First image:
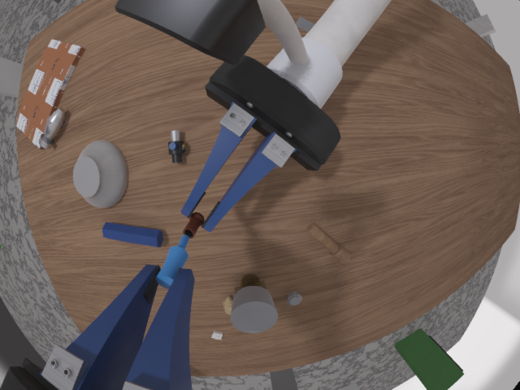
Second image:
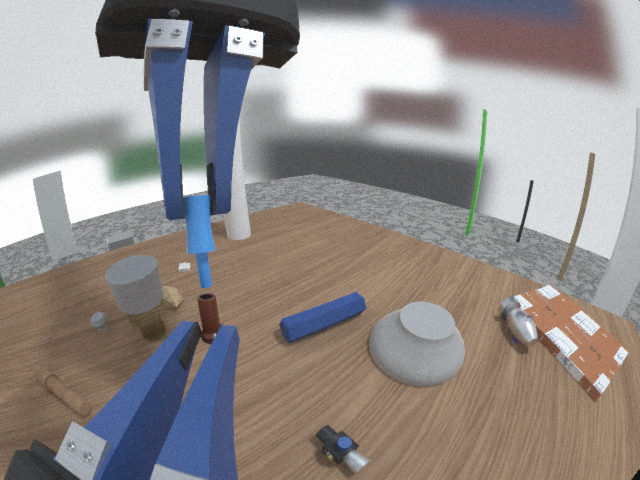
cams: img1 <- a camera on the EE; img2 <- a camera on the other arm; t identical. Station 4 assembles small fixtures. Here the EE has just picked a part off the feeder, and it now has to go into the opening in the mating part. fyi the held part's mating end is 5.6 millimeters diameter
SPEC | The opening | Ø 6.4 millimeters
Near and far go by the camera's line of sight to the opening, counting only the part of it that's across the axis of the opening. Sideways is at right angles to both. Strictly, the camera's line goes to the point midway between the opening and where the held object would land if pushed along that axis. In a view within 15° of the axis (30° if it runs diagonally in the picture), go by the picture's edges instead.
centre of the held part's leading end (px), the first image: (185, 237)
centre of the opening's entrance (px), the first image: (188, 233)
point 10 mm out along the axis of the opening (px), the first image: (184, 241)
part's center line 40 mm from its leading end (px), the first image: (166, 281)
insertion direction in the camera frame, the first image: [0.04, -0.36, 0.93]
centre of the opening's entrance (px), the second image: (206, 296)
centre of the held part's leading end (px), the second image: (206, 286)
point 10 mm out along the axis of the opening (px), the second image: (203, 276)
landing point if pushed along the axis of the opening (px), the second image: (207, 295)
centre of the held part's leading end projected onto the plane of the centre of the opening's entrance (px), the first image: (187, 234)

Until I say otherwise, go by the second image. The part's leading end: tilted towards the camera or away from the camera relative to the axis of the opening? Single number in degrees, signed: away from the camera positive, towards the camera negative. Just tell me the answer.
-6

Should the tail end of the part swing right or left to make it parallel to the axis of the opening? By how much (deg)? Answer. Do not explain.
right, 2 degrees

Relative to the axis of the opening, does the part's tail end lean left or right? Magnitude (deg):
left, 2 degrees

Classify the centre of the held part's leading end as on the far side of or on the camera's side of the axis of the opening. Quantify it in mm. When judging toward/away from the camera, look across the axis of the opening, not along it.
far side, 0.9 mm
